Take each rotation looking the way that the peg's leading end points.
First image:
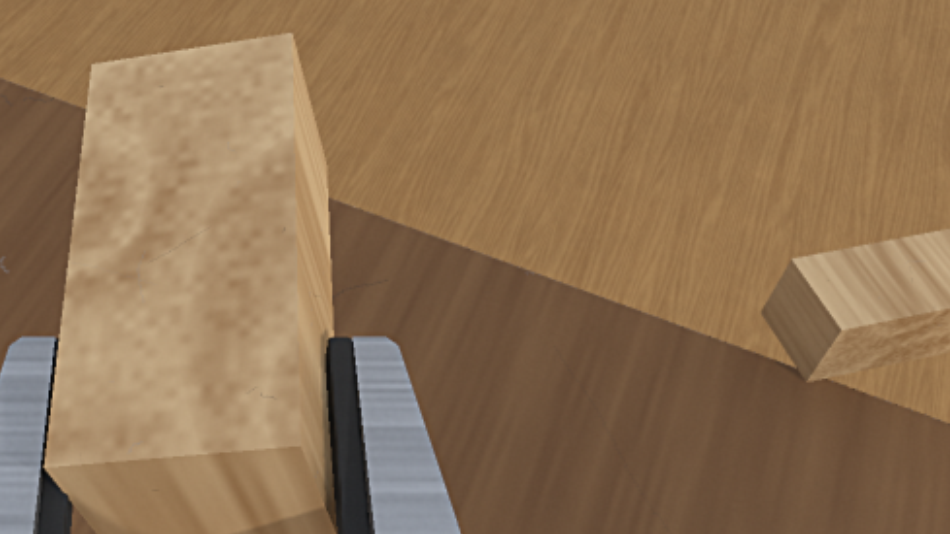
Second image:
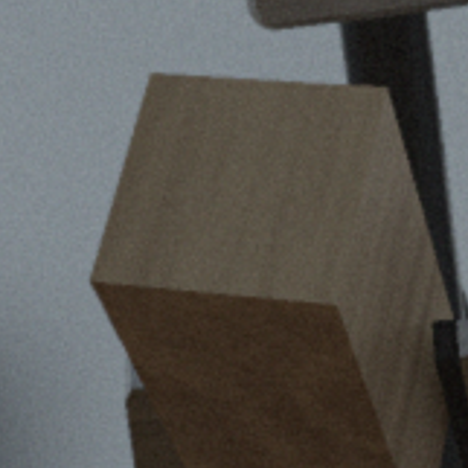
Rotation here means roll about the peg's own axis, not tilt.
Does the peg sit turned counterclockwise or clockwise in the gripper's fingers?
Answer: counterclockwise
